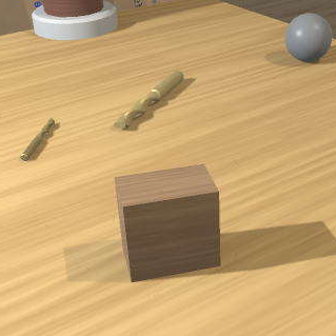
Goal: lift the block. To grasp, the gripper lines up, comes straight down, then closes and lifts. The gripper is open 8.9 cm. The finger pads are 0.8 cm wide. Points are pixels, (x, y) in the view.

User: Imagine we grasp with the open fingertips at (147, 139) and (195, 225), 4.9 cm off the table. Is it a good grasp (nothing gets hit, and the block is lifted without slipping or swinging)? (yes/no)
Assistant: no
